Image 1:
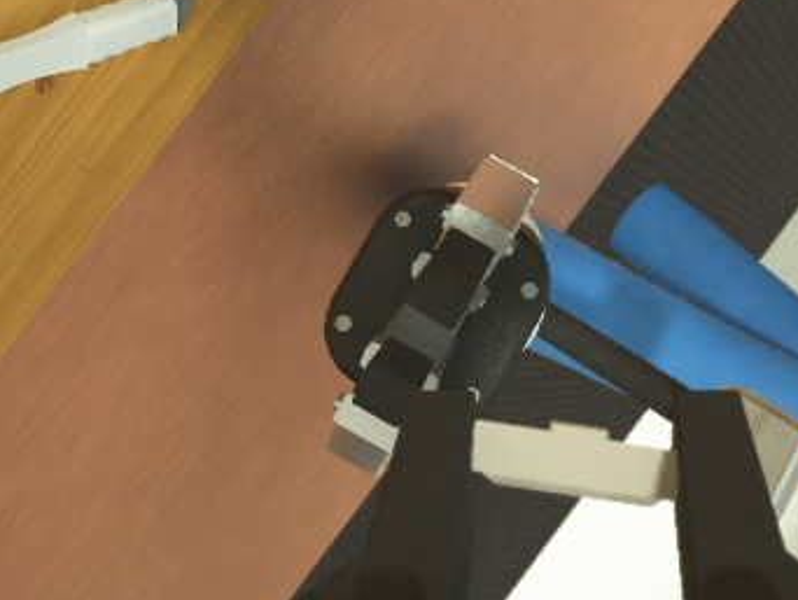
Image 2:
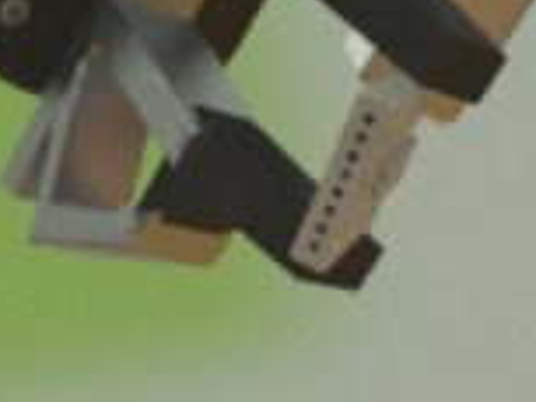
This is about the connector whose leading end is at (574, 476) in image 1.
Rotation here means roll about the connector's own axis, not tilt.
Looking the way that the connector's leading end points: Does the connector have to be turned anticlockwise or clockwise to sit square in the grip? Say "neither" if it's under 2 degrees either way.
anticlockwise

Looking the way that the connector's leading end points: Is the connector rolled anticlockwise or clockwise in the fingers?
clockwise
